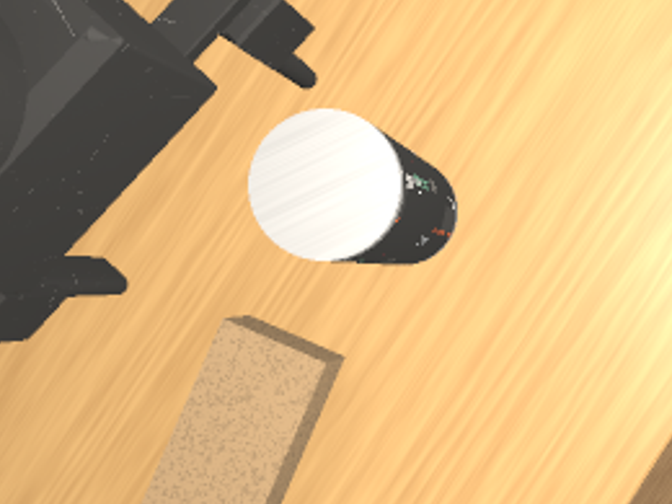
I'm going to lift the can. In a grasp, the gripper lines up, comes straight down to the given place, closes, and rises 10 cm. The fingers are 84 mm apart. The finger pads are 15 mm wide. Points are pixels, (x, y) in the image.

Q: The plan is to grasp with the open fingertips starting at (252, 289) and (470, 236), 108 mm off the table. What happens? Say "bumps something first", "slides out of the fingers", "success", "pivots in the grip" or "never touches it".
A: slides out of the fingers
